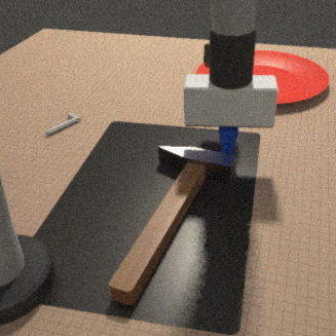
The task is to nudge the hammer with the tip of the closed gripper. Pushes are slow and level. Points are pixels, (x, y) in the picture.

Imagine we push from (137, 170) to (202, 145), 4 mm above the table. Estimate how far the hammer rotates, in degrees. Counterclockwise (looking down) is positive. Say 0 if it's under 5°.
-59
